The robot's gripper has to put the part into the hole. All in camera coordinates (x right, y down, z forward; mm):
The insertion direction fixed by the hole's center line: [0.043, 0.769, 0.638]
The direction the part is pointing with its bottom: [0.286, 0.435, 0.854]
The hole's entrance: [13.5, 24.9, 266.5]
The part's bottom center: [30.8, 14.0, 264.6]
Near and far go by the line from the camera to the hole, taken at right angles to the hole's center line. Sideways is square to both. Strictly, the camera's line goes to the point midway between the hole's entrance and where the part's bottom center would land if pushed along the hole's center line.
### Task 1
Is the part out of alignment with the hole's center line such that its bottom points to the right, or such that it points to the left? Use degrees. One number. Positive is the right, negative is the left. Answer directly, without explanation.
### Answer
+13

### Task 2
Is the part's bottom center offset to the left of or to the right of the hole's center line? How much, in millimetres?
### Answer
Right, 17 mm

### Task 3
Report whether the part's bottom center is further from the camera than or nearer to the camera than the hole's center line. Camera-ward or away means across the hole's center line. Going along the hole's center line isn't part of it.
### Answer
Further

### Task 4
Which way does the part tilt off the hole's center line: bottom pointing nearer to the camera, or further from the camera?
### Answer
Further
